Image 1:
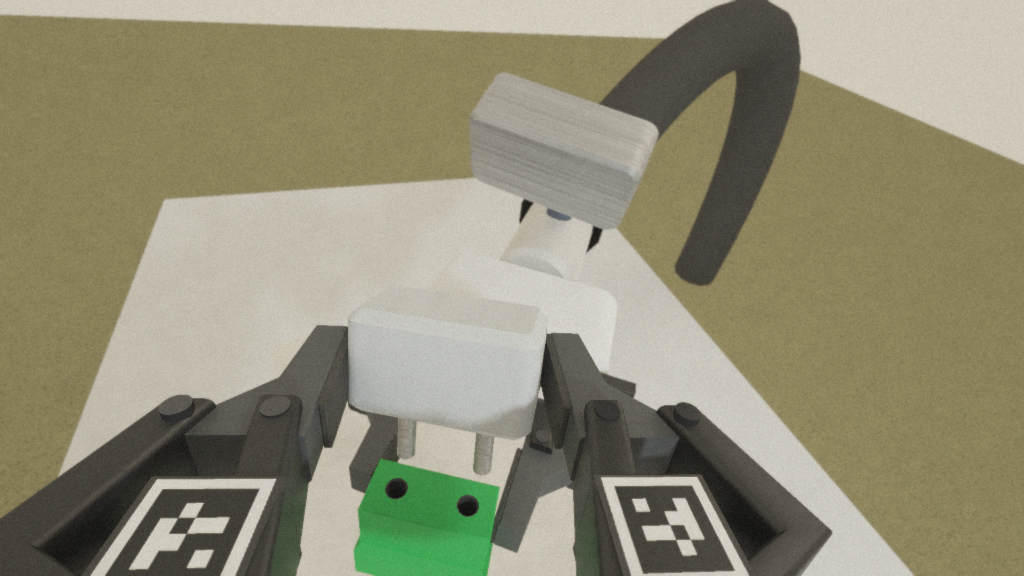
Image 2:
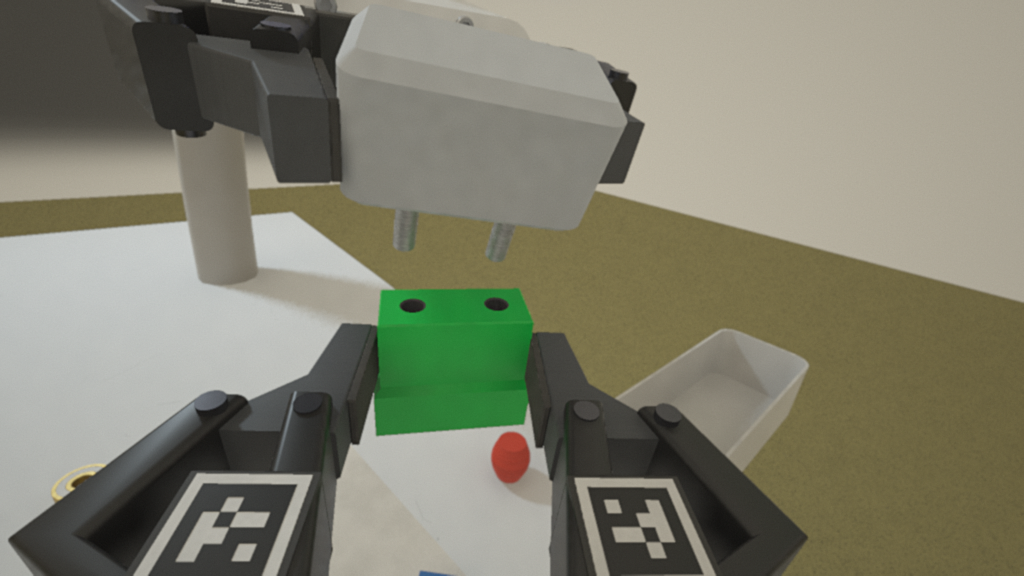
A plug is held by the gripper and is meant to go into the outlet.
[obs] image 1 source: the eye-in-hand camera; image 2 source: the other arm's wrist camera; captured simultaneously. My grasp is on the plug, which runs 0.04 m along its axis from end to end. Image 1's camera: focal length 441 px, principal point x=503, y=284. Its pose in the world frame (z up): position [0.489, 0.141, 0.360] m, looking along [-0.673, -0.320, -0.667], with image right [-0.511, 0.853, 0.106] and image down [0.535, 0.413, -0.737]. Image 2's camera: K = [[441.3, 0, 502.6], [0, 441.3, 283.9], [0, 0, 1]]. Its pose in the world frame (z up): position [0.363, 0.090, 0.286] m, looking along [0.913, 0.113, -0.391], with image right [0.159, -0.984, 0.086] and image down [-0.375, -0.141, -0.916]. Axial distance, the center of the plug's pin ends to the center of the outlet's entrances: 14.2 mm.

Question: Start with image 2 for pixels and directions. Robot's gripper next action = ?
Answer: Swing the plug's rear end 6.8° to the left and 16.8° further from the camera, pivoting on its tip. Turn it 3.0° anticlockwise, as seen from its rear end. Move the plug 1.7 mm to the right and 1.3 mm further from the camera. Then guide it straight in.
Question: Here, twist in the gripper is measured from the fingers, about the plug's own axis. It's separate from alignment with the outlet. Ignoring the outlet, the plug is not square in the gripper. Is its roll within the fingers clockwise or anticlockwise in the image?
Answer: Clockwise
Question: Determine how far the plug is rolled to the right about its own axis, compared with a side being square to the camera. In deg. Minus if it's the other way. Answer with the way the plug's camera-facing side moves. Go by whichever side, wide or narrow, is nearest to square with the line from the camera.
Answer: 8.4
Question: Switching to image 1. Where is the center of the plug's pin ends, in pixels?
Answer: x=443, y=462
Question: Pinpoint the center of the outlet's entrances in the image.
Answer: x=432, y=496
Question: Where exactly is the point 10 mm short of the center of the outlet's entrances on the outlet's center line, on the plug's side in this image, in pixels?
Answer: x=433, y=474
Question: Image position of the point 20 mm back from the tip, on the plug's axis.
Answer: x=448, y=389
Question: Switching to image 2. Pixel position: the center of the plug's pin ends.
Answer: x=450, y=251
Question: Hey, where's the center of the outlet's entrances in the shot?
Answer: x=455, y=304
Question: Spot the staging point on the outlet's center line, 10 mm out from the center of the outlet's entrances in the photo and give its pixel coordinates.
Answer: x=457, y=266
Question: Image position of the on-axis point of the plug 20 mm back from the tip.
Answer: x=467, y=170
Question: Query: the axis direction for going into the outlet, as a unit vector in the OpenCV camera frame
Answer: [-0.10, 0.86, 0.51]
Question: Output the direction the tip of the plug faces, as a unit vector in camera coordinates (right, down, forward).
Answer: [-0.24, 0.66, 0.71]
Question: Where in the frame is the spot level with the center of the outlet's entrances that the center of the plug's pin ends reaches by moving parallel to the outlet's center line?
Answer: x=447, y=307
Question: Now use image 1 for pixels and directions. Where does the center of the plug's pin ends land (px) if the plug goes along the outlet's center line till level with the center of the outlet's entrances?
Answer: x=440, y=494
